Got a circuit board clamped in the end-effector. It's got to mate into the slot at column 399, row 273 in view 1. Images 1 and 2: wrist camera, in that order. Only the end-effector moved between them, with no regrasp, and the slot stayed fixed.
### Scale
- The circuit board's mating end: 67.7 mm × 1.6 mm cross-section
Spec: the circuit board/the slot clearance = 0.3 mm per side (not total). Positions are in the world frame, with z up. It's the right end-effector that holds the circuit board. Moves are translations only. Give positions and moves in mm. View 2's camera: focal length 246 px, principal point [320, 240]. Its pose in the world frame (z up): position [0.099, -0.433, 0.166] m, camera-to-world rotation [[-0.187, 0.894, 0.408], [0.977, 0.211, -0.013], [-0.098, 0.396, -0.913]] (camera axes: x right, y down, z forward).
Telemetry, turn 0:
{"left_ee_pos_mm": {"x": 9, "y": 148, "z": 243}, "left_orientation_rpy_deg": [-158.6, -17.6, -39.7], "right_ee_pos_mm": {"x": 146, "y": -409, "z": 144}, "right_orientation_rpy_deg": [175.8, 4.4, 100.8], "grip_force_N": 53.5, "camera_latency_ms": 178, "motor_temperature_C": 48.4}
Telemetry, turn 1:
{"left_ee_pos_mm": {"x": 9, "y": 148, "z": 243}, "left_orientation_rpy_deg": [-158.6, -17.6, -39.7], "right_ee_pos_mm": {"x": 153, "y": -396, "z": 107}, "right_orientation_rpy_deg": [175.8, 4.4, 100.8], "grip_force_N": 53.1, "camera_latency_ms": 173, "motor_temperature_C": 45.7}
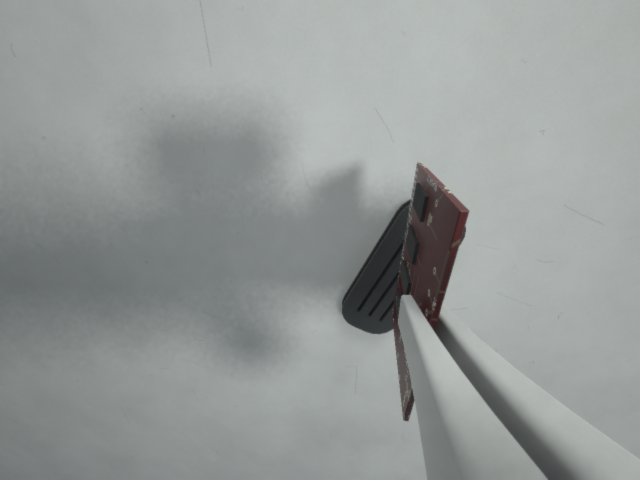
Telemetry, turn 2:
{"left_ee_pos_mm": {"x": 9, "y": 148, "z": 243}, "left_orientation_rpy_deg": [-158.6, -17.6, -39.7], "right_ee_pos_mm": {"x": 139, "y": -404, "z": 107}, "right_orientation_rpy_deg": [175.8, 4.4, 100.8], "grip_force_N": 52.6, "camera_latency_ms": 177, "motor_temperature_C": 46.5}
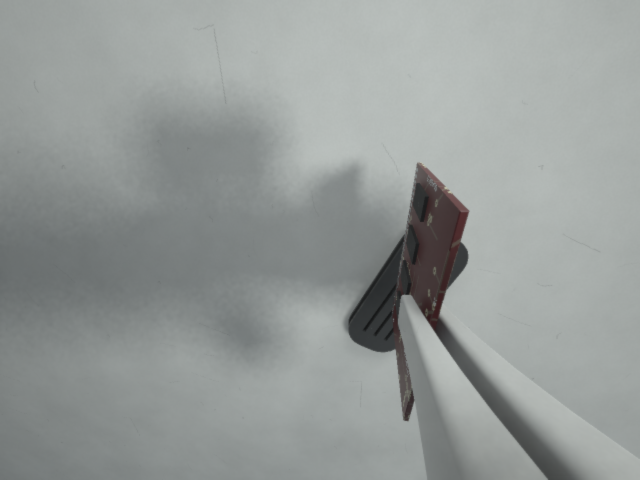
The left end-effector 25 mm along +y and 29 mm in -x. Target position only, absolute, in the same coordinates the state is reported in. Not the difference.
{"x": -20, "y": 173, "z": 243}
